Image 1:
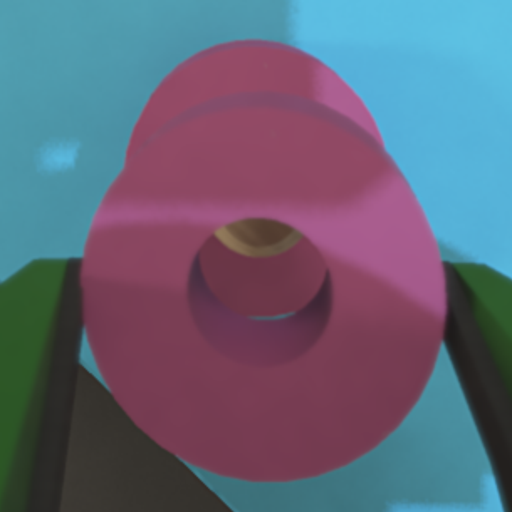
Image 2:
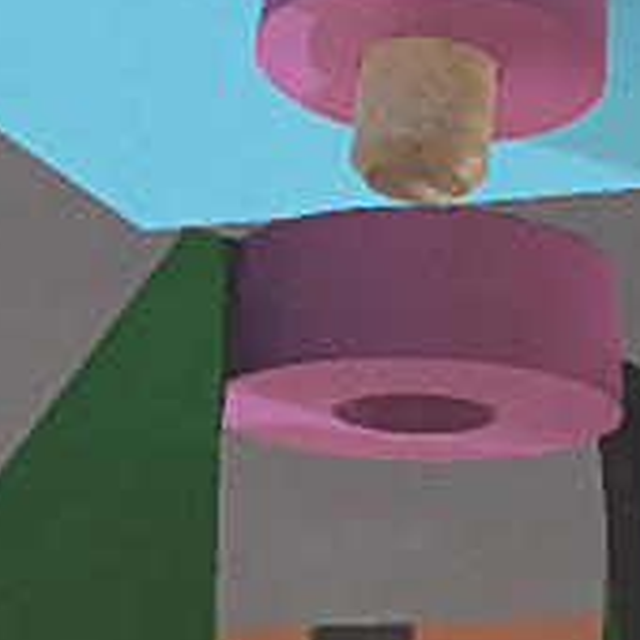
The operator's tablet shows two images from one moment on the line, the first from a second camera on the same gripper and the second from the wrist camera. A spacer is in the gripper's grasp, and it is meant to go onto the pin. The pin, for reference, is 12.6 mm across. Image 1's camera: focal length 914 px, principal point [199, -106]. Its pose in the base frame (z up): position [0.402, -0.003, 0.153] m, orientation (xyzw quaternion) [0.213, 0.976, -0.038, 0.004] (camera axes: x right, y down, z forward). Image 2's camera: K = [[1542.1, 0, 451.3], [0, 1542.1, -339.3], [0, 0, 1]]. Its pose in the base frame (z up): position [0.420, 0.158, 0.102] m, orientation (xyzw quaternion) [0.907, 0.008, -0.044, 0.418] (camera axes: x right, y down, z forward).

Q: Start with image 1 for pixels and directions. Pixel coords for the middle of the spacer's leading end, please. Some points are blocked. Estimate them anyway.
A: [263, 253]
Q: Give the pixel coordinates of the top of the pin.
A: [259, 204]
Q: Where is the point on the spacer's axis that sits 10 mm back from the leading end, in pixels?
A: [259, 287]
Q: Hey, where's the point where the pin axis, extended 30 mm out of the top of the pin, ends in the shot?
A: [275, 304]
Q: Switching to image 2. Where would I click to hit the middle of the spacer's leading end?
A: [419, 272]
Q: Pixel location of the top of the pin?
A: [417, 184]
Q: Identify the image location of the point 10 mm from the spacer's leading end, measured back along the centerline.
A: [415, 401]
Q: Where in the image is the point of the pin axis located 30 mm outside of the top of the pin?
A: [377, 569]
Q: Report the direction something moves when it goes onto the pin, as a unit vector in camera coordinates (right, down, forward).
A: [0.09, -0.76, 0.65]
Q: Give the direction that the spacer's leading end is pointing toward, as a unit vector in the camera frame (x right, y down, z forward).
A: [0.02, -0.78, 0.62]
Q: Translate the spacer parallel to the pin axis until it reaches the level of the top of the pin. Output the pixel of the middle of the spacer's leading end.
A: [429, 174]
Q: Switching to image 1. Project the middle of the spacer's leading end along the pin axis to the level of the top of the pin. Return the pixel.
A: [259, 229]
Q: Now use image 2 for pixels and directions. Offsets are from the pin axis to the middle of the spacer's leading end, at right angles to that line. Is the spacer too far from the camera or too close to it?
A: Too close to the camera, by 3 mm.
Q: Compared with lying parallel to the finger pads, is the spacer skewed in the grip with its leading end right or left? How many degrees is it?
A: Left, 8 degrees
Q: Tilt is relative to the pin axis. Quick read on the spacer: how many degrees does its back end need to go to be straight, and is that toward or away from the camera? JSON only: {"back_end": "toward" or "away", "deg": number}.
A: {"back_end": "toward", "deg": 2}
